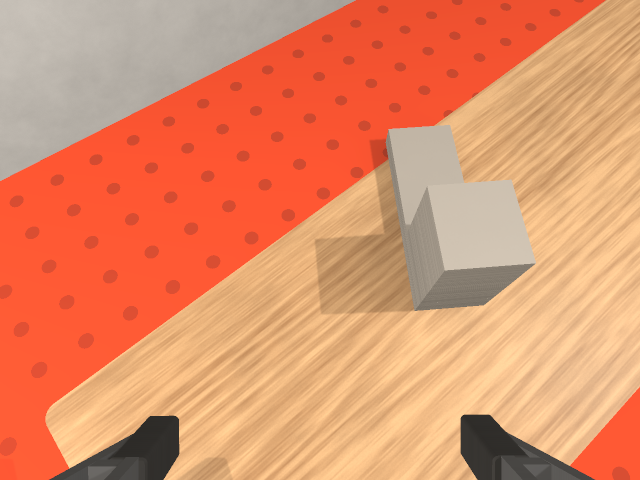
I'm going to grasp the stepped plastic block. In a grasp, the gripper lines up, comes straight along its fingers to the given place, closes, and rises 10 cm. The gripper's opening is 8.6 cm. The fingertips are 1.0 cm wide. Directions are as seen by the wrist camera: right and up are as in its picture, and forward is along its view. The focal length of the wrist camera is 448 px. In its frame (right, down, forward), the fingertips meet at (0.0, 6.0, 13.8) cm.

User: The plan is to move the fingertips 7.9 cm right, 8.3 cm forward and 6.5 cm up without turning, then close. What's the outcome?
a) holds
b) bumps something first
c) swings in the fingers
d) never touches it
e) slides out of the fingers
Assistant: a

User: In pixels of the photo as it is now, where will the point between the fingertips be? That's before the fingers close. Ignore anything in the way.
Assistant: (480, 230)

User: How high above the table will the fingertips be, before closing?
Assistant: 6.8 cm
